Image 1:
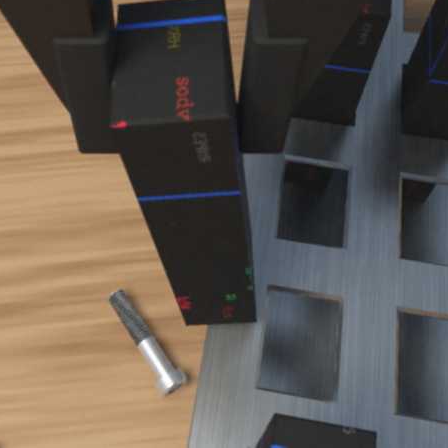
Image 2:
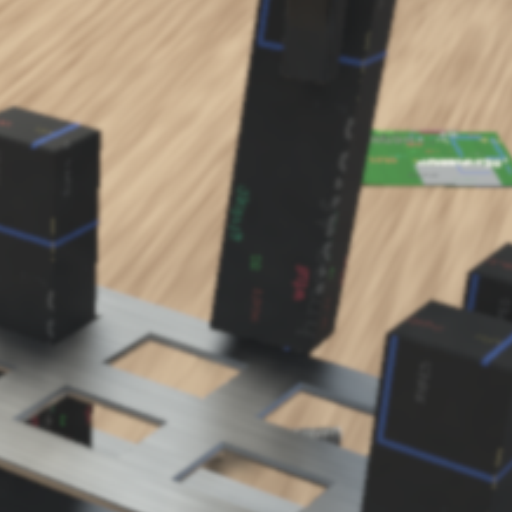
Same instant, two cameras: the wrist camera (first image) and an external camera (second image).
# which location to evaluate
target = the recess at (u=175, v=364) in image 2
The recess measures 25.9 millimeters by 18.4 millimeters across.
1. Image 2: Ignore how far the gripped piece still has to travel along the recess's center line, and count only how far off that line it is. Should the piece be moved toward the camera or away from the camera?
toward the camera
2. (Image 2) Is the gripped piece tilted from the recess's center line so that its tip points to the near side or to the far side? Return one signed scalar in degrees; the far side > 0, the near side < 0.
-7
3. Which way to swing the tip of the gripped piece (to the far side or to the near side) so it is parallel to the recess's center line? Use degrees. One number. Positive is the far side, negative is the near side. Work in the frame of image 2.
7
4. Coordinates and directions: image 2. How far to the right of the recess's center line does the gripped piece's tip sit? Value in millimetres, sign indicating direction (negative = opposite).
21.6
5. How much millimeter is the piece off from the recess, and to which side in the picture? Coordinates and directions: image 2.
21.6 mm to the right
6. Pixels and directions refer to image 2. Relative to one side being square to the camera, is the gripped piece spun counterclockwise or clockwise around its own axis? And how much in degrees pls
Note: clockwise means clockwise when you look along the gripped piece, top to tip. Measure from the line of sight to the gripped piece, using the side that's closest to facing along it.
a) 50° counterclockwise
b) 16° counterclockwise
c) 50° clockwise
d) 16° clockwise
d
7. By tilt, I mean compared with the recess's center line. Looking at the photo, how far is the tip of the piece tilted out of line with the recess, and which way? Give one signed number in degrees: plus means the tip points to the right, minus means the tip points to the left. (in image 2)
-4°
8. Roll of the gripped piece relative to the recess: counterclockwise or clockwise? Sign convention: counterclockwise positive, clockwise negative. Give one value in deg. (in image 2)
10
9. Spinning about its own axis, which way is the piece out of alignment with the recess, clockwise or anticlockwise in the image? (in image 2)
It's out anticlockwise.
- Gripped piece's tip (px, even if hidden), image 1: (220, 278)
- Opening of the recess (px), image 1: (300, 341)
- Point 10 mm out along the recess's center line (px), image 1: (307, 328)
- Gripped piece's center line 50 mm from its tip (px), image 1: (197, 177)
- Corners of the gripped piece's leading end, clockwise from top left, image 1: (188, 238), (249, 235), (254, 321), (188, 324)
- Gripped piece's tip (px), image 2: (271, 332)
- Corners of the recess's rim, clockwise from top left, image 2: (106, 362), (150, 334), (244, 365), (201, 395)
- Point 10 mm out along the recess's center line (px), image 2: (177, 324)
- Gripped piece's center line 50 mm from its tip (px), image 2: (308, 115)
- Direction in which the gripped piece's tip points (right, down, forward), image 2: [-0.11, 0.86, 0.50]
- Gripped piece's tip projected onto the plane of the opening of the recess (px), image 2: (270, 343)
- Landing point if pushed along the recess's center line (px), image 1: (219, 282)
